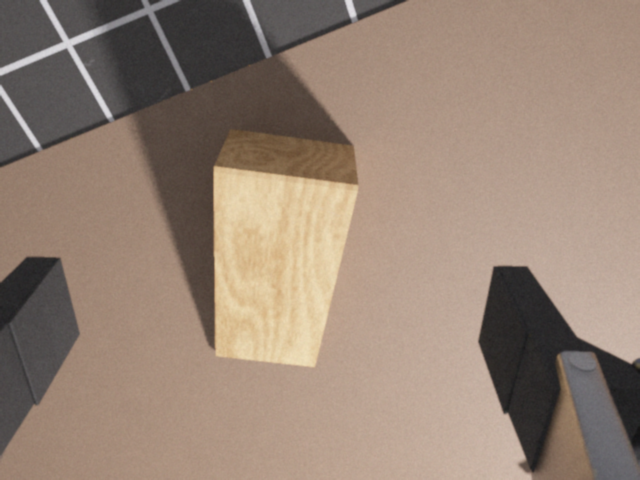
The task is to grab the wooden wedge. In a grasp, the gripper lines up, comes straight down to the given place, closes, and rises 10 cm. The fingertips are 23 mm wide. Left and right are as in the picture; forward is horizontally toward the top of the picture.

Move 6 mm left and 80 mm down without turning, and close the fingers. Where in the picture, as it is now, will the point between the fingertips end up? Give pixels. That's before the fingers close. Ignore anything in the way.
[276, 171]

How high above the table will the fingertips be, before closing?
9 mm

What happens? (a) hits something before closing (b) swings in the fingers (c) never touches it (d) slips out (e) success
e
